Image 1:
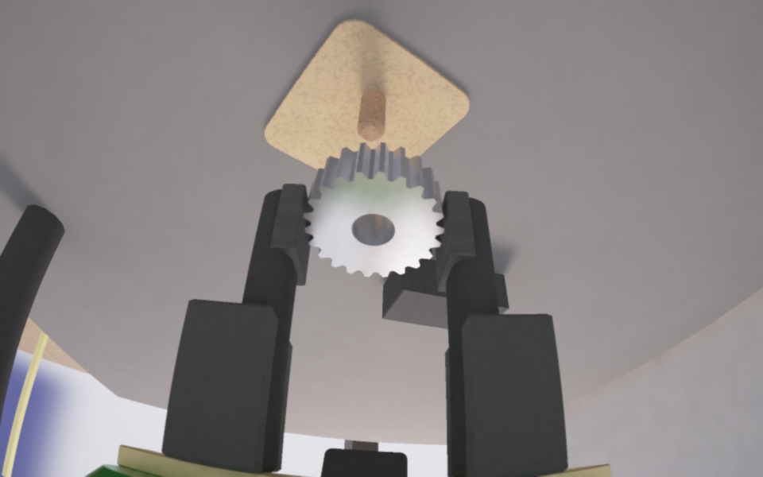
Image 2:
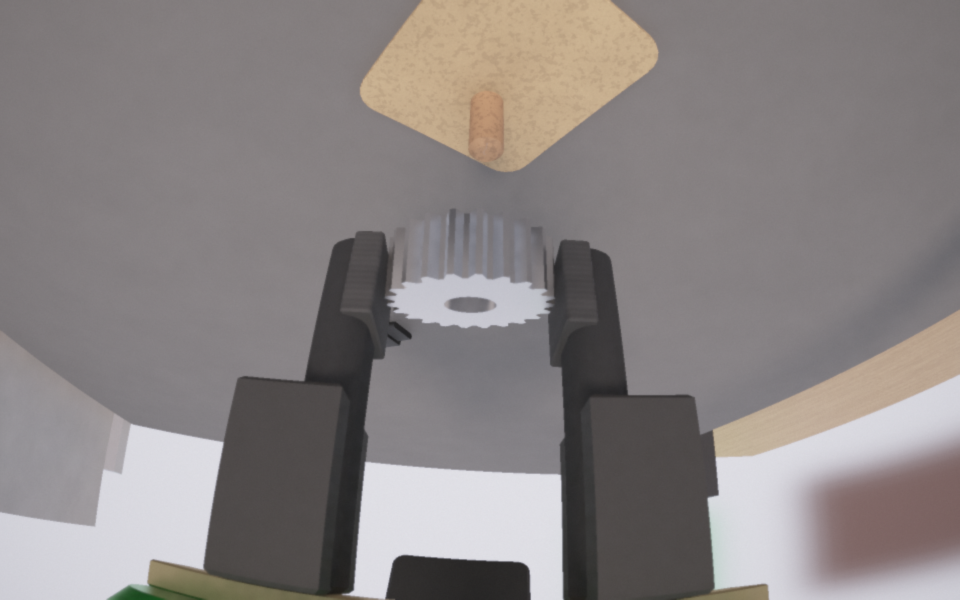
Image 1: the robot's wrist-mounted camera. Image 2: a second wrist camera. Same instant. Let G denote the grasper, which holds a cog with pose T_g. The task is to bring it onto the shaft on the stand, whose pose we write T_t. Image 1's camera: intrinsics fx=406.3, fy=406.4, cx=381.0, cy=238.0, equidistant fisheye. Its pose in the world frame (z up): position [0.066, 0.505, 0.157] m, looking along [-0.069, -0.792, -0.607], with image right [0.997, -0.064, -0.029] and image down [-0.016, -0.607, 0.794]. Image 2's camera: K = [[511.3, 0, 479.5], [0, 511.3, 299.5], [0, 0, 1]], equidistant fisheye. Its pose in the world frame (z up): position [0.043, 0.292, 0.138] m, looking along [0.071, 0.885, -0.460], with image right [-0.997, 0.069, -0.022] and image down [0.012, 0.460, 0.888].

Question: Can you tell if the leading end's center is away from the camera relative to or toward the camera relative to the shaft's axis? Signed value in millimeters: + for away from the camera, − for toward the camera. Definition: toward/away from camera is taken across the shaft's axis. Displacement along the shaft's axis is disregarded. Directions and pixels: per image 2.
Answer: -0.4

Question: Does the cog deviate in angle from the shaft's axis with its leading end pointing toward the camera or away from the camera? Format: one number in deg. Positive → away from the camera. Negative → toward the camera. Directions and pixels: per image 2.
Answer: -8.9

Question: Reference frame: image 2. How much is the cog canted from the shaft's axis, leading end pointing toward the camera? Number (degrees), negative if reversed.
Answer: 8.9
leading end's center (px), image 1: (375, 198)
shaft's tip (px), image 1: (370, 133)
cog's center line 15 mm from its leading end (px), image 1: (373, 227)
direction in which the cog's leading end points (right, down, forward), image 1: [0.03, -0.69, 0.72]
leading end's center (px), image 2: (471, 247)
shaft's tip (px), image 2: (486, 154)
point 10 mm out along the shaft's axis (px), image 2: (485, 178)
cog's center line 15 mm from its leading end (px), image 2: (470, 300)
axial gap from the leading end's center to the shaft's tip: 34.8 mm
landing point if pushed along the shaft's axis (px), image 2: (475, 152)
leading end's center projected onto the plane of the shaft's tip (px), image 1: (379, 134)
